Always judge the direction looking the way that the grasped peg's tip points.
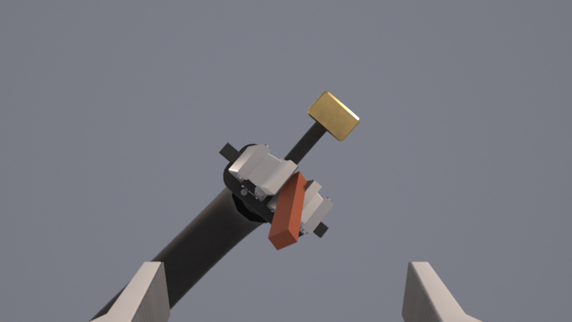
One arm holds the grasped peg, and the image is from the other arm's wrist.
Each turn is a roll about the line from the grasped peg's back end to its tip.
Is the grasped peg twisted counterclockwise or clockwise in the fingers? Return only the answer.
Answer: counterclockwise
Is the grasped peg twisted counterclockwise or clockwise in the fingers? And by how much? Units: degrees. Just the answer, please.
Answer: 20 degrees counterclockwise
